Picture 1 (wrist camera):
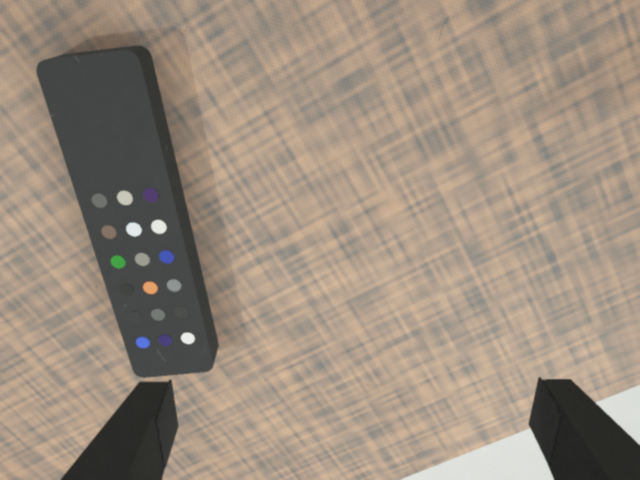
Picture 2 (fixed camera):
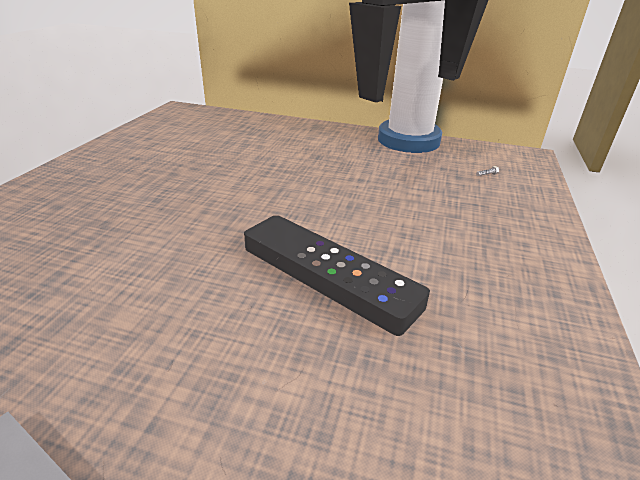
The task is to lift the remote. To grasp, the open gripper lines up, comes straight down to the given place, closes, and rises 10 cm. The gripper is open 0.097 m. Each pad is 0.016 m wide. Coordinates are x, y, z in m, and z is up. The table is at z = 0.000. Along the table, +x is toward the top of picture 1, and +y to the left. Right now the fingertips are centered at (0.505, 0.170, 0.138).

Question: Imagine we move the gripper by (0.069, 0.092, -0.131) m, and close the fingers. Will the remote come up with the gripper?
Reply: Yes.

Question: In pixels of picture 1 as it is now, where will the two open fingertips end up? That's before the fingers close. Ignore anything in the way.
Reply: (13, 66) and (238, 66)
